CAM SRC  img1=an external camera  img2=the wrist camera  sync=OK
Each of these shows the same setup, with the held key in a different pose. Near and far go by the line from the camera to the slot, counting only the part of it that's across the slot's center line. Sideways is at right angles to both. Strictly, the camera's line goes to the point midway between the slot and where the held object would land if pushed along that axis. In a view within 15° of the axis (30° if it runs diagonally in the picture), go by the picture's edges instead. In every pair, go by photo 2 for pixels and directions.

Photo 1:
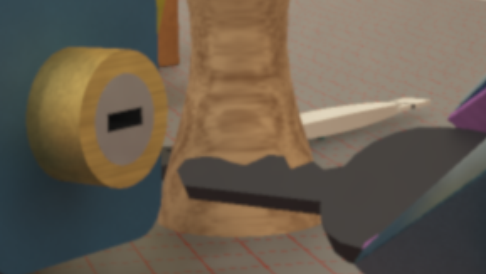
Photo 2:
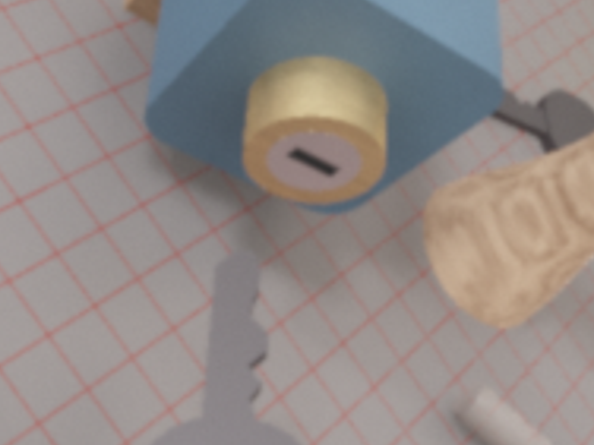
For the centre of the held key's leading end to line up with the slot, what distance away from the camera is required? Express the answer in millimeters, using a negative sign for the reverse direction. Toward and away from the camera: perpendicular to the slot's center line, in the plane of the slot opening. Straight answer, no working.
-0.6

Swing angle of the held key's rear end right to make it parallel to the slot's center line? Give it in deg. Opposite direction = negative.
-1

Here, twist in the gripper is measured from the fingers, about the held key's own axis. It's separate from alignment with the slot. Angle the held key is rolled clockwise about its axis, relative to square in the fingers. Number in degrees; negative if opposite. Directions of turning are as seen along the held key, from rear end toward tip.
0

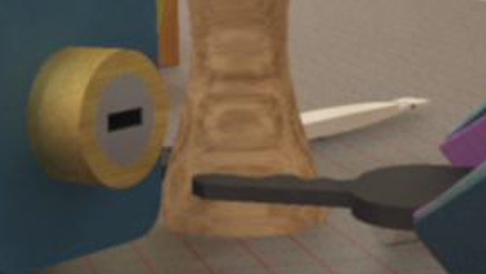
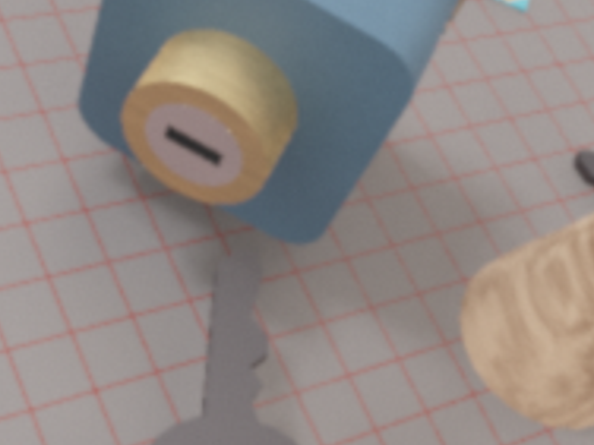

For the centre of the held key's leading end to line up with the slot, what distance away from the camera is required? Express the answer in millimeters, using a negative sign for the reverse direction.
-11.5

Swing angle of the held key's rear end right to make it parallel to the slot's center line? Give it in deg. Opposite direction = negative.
-21

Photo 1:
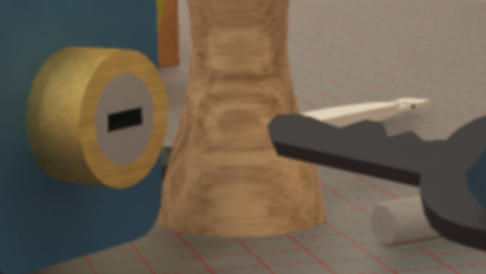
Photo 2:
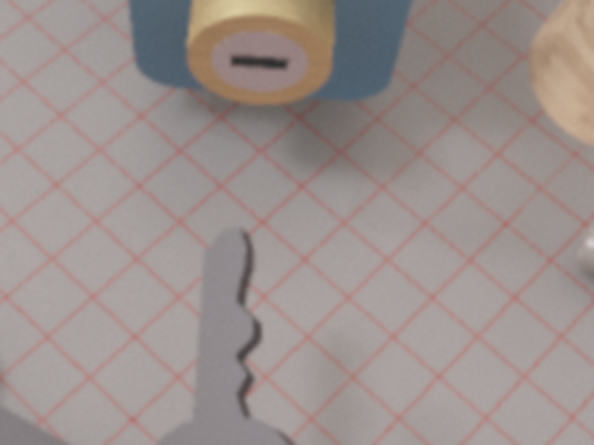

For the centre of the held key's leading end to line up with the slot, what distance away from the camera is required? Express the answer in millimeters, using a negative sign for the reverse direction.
1.2

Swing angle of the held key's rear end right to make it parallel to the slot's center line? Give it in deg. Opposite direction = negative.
-1
